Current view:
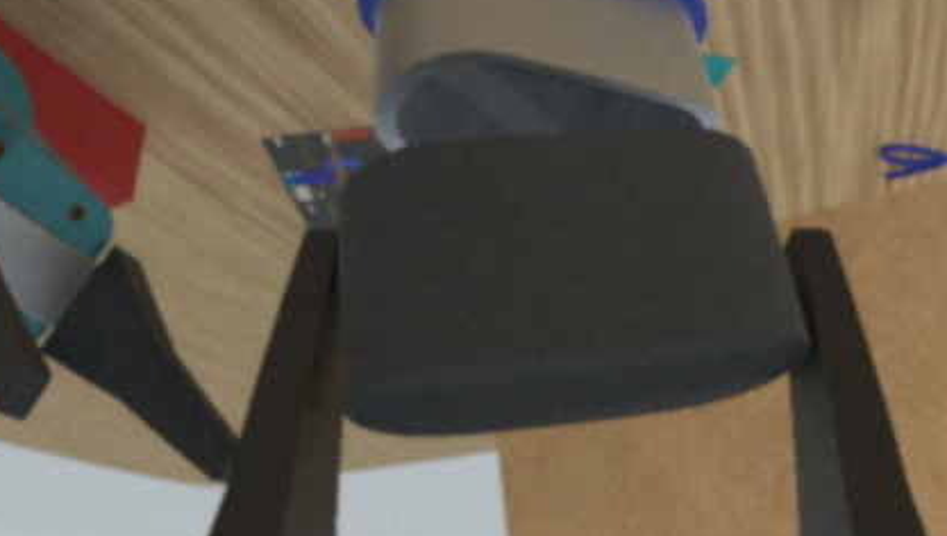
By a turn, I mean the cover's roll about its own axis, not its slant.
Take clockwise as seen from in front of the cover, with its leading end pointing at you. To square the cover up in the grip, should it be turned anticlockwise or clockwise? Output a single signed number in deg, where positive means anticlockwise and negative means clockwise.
-6
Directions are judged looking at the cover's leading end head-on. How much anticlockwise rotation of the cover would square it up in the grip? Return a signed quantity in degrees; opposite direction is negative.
-6
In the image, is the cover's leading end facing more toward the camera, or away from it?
Away
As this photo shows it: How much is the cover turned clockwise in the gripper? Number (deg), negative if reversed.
6
